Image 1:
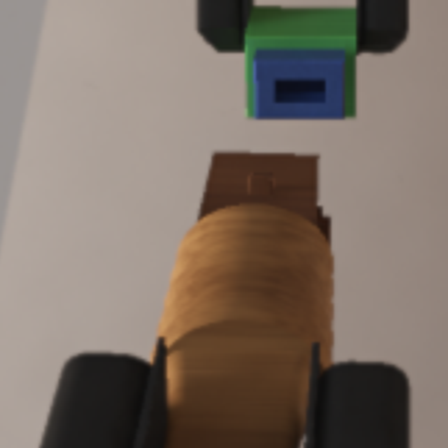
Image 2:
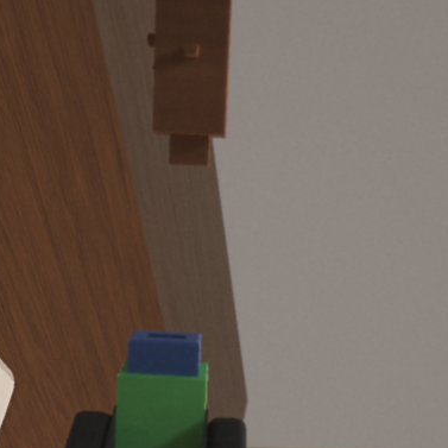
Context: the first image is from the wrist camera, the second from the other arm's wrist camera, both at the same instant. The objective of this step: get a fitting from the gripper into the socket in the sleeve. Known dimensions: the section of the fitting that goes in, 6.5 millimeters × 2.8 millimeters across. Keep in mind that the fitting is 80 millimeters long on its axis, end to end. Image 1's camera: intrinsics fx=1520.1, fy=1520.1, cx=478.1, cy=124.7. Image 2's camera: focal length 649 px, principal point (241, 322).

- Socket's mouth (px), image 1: (299, 91)
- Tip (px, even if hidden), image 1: (267, 166)
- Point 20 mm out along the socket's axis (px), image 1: (294, 139)
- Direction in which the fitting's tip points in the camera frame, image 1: [-0.09, -0.31, 0.95]
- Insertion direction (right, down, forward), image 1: [-0.08, -0.31, 0.95]
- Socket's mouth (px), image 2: (166, 336)
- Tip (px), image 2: (189, 165)
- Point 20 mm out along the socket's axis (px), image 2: (170, 221)
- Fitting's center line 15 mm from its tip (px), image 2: (192, 71)
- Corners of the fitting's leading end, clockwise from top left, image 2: (168, 164), (208, 166), (209, 166), (170, 164)
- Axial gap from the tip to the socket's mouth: 29.4 mm
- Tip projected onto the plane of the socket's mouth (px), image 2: (181, 336)
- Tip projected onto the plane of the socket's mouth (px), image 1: (279, 91)

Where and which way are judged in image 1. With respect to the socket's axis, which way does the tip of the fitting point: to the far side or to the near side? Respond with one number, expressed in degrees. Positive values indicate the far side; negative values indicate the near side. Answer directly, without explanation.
0

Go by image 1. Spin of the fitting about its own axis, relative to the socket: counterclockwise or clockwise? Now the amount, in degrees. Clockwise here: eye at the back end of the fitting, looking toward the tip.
Clockwise, 2°

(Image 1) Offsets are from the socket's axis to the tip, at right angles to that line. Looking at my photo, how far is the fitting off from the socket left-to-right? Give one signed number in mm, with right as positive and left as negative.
-2.6 mm

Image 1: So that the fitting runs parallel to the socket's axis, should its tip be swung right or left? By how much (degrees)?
Right, 1°

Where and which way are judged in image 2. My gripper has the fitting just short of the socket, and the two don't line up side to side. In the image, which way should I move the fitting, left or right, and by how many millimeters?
Left, 2.7 mm

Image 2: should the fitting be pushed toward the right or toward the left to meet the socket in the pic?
toward the left
